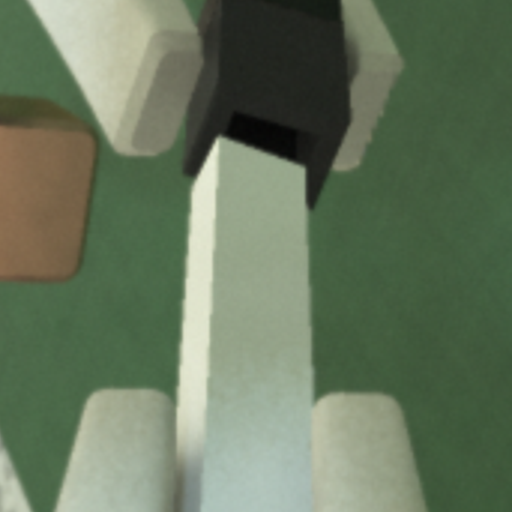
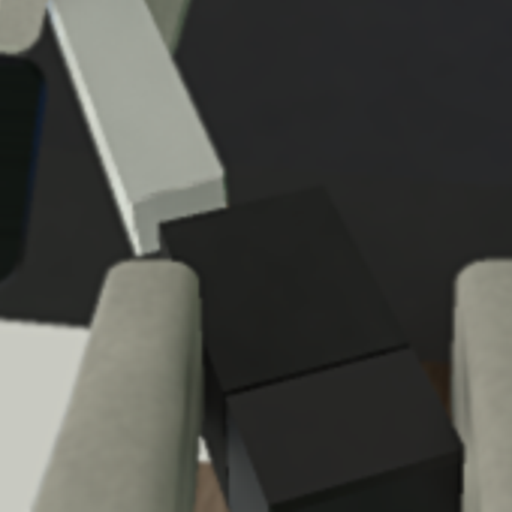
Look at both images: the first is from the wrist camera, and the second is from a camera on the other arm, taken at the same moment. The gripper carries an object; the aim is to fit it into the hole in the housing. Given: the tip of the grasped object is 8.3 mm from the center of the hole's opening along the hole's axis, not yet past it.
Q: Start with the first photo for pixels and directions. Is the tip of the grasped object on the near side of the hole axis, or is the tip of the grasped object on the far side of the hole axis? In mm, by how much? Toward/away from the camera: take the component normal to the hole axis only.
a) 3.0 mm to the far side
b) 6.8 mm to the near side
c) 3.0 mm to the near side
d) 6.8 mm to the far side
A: c

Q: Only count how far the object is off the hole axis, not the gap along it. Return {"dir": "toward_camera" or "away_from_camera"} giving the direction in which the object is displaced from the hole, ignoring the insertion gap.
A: {"dir": "toward_camera"}

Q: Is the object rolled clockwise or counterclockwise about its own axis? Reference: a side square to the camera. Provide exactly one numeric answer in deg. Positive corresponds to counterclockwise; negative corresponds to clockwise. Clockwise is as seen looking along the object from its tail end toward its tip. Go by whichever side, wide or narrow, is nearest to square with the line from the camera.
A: -22
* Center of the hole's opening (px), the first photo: [266, 149]
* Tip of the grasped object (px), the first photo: [248, 176]
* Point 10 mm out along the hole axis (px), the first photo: [266, 219]
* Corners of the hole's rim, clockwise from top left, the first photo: [233, 110], [320, 135], [297, 188], [212, 164]
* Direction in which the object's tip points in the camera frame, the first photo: [0.02, -0.45, 0.89]
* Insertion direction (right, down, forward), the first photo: [0.02, -0.45, 0.89]
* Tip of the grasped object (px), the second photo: [181, 216]
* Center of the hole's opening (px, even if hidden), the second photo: [241, 255]
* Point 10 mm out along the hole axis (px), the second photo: [203, 170]
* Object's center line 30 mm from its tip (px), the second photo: [96, 8]
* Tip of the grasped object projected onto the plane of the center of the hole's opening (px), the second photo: [211, 289]
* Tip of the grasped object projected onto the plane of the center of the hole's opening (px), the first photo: [249, 119]
